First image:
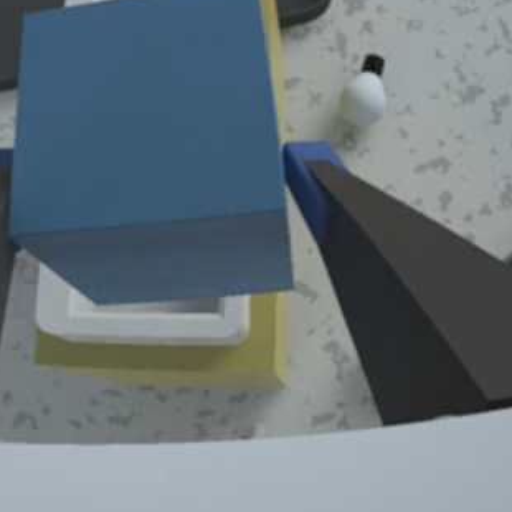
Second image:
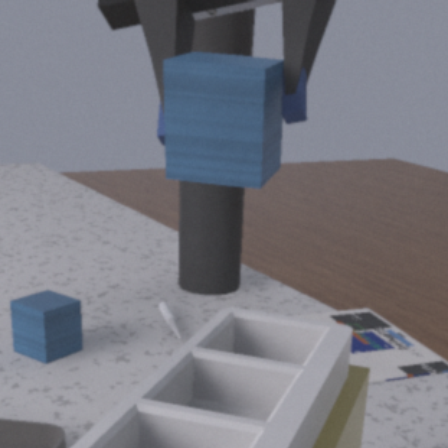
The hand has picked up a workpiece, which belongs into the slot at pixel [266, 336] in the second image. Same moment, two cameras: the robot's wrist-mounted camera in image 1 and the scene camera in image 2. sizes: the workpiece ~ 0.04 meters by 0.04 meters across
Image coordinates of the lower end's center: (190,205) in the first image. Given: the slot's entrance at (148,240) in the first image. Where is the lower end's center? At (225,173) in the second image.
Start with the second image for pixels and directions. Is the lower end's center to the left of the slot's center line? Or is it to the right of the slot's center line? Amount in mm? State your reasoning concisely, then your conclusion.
Lower end at (225,173), slot at (266,336)
Gap along the axis ≈ 67.7 mm
Pushed straight in, it lands at (220,320)
Its miss has a component of 46.0 px to the left
Scale that way ≈ 2.2 px/mm
Offset = 46.0 / 2.2 = 20.9 mm
Answer: 20.9 mm left

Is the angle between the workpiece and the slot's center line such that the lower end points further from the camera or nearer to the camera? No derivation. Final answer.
Further

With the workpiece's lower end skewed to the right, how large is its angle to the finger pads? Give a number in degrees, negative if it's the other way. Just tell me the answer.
-15

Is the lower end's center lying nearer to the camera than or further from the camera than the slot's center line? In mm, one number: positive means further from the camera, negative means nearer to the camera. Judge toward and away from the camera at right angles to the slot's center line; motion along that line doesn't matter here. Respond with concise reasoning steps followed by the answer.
The second image: lower end at (225,173), slot at (266,336)
The first image: lower end at (190,205), slot at (148,240)
Let g be the gap along the axis, d the offset away from the second image's camera, and s the offset to the right in the second image
s ≈ -20.9 mm
In the second image it looks 68.9 mm out along the axis: 0.93 g + 0.37 d + 0.01 s = 68.9
In the first image it looks -0.6 mm out along the axis: 0.33 g - 0.85 d + 0.41 s = -0.6
Solving: g = 67.6 mm, d = 16.9 mm
Answer: 16.9

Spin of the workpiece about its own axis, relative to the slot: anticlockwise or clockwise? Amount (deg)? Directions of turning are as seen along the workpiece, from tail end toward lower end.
4° anticlockwise

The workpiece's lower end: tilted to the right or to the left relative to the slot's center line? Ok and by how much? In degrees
1° right

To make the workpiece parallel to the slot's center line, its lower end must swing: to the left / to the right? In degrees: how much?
1° left
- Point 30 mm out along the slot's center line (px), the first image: (123,213)
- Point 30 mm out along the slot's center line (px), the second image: (269,271)
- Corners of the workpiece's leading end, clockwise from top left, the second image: (165,178), (194,159), (280,168), (260,189)
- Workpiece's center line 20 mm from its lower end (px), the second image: (226,125)
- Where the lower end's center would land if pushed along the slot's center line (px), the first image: (228,271)
